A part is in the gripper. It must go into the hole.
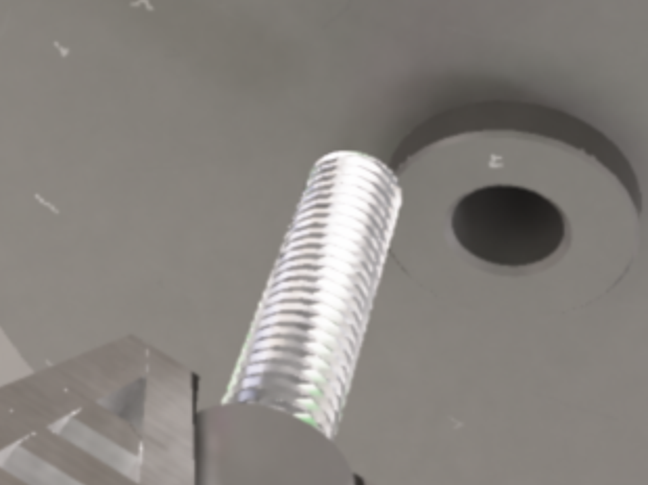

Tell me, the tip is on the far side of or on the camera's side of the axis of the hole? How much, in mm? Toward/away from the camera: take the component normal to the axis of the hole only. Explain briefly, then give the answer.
Tip at [354, 188], hole at [507, 231]
Gap along the axis ≈ 3.7 mm
Pushed straight in, it lands at [361, 158]
Its miss has a component of 47.6 px towards the camera
Scale that way ≈ 8.62 px/mm
Offset = 47.6 / 8.62 = 5.5 mm
=> camera's side, 5.5 mm
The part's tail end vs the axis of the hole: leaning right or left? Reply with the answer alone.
left
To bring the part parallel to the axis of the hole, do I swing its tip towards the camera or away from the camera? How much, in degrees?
towards, 7°
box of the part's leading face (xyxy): [308, 149, 401, 225]
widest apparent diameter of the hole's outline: 114 px
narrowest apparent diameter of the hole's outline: 80 px
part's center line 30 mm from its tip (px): [268, 452]
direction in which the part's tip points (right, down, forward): [0.24, -0.51, 0.83]
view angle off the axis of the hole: 45°
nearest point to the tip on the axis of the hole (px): [503, 262]
